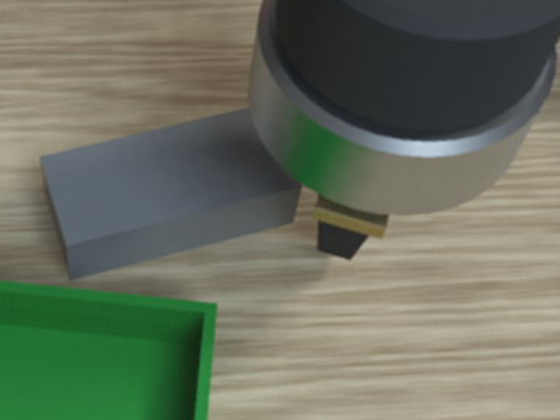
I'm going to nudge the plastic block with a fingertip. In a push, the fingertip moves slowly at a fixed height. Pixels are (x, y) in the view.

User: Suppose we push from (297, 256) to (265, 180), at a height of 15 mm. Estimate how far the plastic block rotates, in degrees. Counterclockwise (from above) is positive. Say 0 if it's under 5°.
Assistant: 21
